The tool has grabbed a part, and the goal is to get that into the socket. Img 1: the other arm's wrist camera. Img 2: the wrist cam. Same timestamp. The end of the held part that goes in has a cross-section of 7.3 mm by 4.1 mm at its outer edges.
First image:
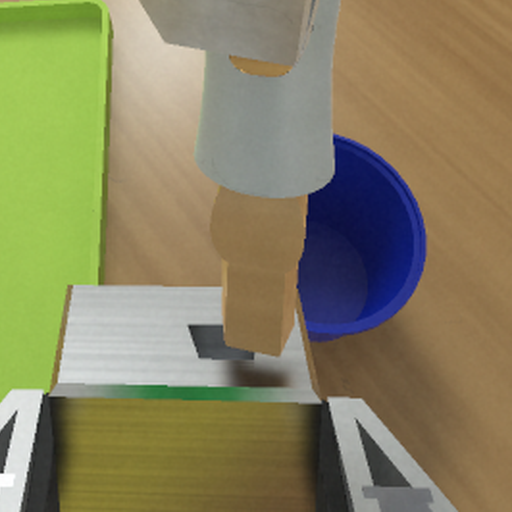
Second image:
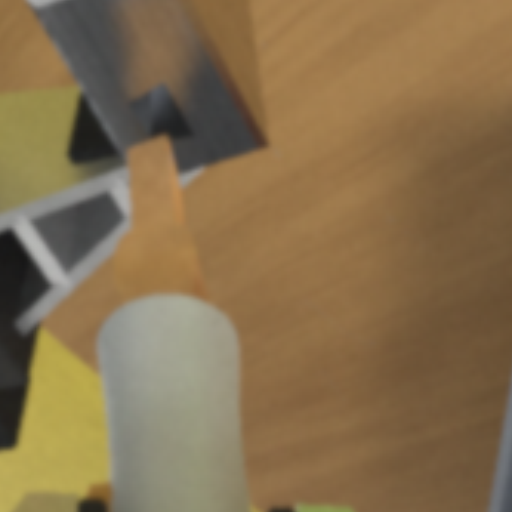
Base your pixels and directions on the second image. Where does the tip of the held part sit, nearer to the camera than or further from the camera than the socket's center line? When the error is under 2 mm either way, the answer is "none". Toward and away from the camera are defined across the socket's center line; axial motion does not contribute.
further
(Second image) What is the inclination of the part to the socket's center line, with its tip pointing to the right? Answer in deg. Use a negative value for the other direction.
-3
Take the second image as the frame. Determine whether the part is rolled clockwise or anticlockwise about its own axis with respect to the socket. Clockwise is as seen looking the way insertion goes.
clockwise
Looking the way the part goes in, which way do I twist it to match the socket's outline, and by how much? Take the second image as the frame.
Counterclockwise, 13°
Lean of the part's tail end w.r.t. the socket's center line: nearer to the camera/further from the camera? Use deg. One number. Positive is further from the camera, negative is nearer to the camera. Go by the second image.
0
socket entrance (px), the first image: (224, 341)
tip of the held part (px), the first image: (254, 336)
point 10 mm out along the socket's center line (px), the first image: (225, 264)
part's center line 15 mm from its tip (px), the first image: (260, 207)
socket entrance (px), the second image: (160, 116)
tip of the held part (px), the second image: (153, 163)
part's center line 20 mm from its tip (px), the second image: (167, 343)
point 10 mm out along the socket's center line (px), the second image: (161, 193)
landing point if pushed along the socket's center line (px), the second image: (153, 141)
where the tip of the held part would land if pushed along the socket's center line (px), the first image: (254, 358)
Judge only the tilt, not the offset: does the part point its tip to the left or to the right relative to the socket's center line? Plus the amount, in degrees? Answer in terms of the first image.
1° left
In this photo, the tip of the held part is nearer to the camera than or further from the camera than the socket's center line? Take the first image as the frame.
nearer
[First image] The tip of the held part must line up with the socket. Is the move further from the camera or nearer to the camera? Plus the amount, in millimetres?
2 mm further
